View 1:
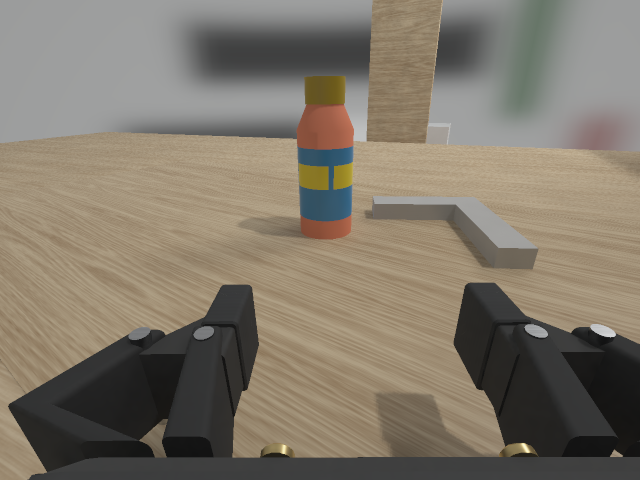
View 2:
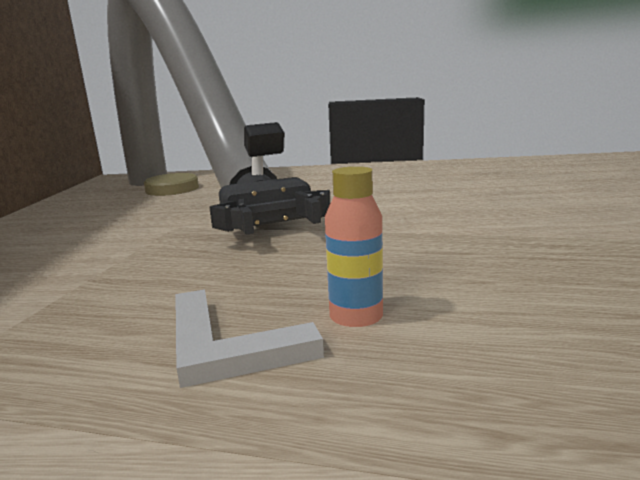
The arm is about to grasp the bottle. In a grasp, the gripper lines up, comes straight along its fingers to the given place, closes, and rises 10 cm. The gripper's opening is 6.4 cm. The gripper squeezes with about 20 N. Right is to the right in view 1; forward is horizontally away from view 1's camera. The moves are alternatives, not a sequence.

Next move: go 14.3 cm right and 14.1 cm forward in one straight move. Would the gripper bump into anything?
No

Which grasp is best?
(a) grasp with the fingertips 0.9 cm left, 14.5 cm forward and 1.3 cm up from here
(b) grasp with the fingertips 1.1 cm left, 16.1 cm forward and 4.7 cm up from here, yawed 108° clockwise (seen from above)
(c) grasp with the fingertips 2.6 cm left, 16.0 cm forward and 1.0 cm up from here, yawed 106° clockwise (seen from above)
(b)

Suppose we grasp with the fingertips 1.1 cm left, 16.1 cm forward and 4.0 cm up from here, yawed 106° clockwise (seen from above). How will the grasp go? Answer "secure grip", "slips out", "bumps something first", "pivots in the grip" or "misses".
secure grip

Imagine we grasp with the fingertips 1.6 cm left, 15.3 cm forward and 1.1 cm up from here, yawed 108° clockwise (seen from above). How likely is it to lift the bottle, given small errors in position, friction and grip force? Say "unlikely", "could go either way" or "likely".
could go either way

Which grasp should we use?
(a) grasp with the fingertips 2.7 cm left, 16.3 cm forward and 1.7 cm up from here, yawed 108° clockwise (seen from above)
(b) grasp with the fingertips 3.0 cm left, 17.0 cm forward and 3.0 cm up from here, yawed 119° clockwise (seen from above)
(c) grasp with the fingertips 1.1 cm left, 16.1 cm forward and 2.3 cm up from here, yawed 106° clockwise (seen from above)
(c)

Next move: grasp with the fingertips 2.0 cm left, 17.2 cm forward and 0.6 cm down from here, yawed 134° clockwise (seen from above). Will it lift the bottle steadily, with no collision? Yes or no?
No
